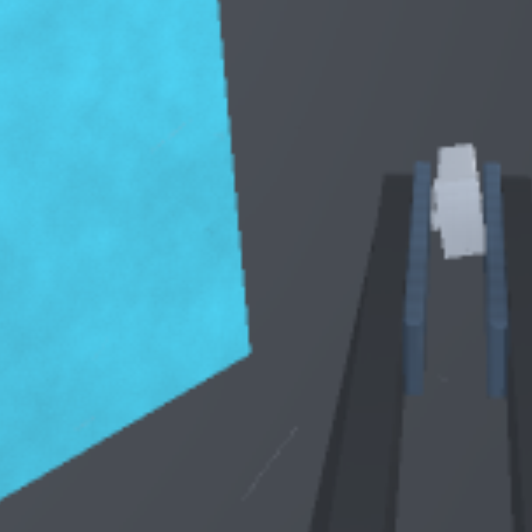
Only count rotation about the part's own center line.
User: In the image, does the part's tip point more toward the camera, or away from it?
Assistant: Away

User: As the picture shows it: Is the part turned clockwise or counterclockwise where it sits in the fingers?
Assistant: Counterclockwise

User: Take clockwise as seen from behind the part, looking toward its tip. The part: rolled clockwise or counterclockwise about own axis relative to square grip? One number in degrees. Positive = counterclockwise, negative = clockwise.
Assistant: 9.1
